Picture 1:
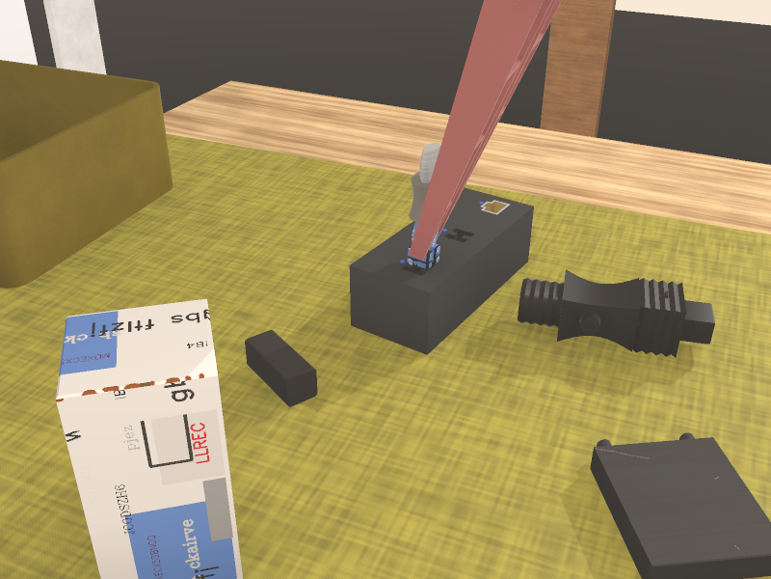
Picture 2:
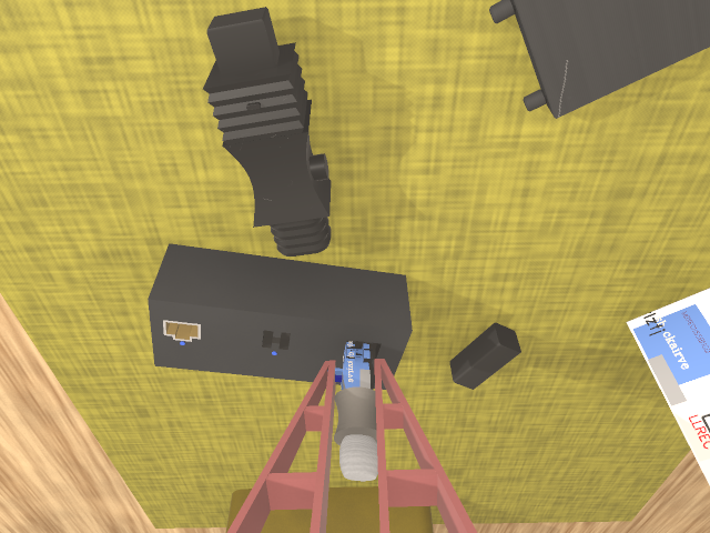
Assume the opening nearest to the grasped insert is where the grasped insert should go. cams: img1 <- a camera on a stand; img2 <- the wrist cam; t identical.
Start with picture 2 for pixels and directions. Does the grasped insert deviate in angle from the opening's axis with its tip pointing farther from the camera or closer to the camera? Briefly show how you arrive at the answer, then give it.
Tip at (357, 349)
50 mm back along its center line: (359, 465)
If it were straight, that would be at (359, 468)
The difference has a component of 3.1 px closer to the camera
At about 1.44 px/mm, that's 3.1 / 1.44 = 2.2 mm
Its back end leans asin(2.2 / 50) = 3° that way, so its tip points farther from the camera
Answer: Farther

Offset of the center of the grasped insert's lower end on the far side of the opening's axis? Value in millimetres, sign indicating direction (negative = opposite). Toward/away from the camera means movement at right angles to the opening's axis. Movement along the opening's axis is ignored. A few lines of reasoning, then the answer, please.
Picture 2: tip at (357, 349), opening at (365, 350)
Picture 1: tip at (423, 263), opening at (418, 267)
Let g be the gap along the axis, d the offset away from picture 2's camera, and s the offset to the right in picture 2
s ≈ -3.6 mm
In picture 2 it looks -0.4 mm out along the axis: 0.78 g + 0.62 d + 0.01 s = -0.4
In picture 1 it looks 2.2 mm across the axis (right is positive): -0.95 d - 0.33 s = 2.2
Solving: g = 0.4 mm, d = -1.1 mm
Answer: -1.1

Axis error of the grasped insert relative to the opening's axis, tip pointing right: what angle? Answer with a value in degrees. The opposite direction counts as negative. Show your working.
Tip at (357, 349)
50 mm back along its center line: (359, 465)
If it were straight, that would be at (359, 468)
The difference has a component of 1.0 px right
At about 3.0 px/mm, that's 1.0 / 3.0 = 0.3 mm
Its back end leans asin(0.3 / 50) = 0° that way
Answer: 0

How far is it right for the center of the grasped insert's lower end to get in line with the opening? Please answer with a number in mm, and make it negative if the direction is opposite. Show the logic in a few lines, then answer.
Tip at (357, 349), opening at (365, 350)
Gap along the axis ≈ 0.4 mm
Pushed straight in, it lands at (357, 349)
Its miss has a component of 8.9 px left
Scale that way ≈ 2.47 px/mm
Offset = 8.9 / 2.47 = 3.6 mm
Answer: 3.6

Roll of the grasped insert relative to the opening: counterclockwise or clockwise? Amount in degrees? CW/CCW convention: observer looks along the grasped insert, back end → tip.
Counterclockwise, 1°

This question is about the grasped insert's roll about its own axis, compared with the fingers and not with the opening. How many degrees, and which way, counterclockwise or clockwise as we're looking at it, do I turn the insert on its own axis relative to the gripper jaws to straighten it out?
12 degrees counterclockwise

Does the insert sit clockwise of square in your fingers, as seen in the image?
Yes
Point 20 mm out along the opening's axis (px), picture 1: (419, 225)
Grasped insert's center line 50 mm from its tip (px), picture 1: (431, 156)
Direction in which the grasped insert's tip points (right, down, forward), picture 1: [-0.04, 0.84, 0.54]
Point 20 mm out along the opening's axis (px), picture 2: (367, 392)
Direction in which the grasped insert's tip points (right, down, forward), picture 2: [-0.02, -0.65, 0.76]
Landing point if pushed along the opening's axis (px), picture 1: (423, 263)

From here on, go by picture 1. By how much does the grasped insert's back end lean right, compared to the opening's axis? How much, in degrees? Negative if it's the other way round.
2

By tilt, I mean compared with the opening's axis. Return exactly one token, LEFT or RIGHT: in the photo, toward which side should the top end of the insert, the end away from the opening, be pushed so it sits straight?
LEFT
